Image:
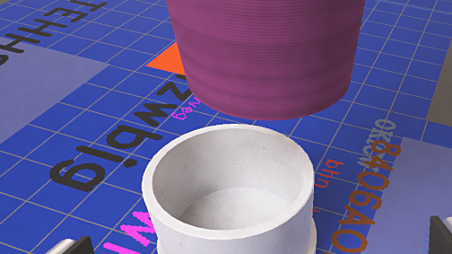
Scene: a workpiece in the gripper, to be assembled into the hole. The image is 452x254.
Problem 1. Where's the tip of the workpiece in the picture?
[270, 72]
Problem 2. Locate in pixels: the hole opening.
[230, 173]
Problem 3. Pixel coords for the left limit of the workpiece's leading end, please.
[186, 75]
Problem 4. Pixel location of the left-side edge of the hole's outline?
[152, 178]
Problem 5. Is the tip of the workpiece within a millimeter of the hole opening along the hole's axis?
no
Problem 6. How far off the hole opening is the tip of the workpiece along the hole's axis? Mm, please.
29.7 mm
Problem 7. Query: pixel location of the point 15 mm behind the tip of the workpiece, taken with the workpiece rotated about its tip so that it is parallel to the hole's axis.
[267, 15]
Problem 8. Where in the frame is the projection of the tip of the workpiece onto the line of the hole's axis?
[218, 86]
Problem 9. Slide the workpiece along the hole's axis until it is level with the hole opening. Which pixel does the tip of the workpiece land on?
[273, 158]
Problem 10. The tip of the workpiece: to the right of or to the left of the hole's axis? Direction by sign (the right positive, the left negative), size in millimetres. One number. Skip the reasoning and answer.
13.7
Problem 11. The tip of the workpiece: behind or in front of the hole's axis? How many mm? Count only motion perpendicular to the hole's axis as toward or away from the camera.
behind, 5.6 mm
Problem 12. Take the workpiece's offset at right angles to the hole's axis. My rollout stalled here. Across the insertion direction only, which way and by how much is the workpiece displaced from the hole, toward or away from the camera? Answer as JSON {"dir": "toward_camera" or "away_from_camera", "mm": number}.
{"dir": "away_from_camera", "mm": 5.6}
